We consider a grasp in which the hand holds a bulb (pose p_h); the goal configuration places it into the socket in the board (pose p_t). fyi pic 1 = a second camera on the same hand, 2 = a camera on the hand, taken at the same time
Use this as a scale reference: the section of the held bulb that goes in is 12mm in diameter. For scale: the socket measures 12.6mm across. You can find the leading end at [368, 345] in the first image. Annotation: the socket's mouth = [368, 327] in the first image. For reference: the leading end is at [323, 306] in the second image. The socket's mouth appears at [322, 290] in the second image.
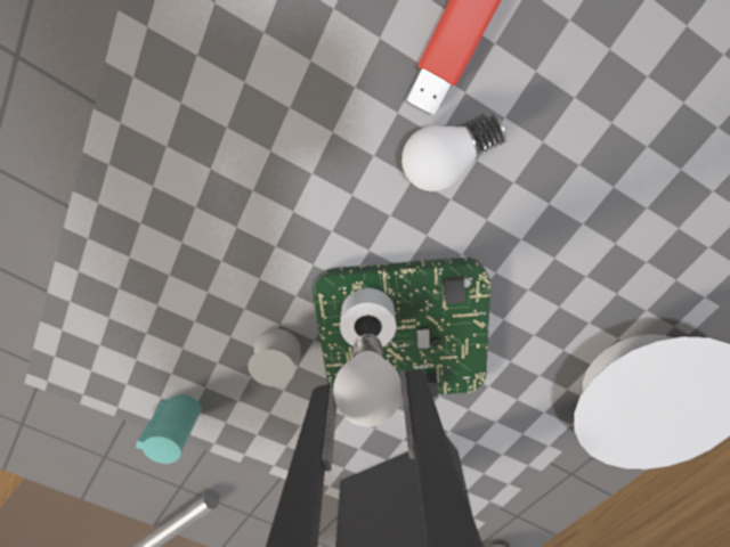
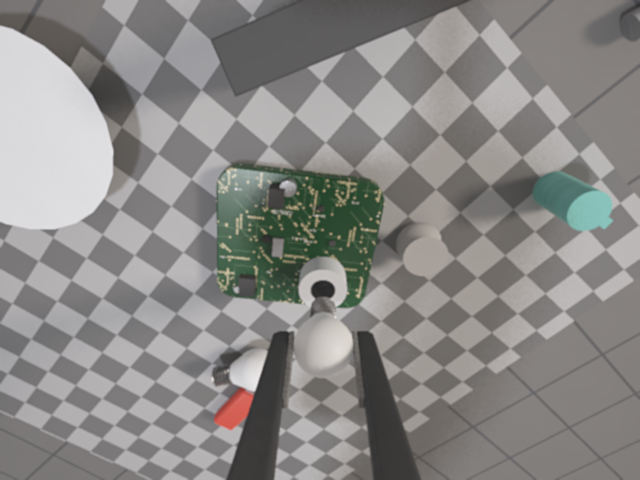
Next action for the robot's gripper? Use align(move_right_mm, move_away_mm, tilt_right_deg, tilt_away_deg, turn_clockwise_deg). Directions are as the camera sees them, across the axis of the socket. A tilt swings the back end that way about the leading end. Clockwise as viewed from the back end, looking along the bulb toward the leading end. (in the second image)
align(0.0, 0.1, 0, 0, 0)
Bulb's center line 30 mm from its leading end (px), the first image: [368, 397]
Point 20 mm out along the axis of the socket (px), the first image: [367, 355]
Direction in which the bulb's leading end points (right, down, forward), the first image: [0.01, -0.44, 0.90]
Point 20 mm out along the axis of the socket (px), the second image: [323, 315]
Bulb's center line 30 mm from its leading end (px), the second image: [323, 352]
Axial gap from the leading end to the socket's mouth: 13.4 mm
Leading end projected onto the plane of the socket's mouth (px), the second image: [322, 290]
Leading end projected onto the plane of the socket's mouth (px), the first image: [368, 327]
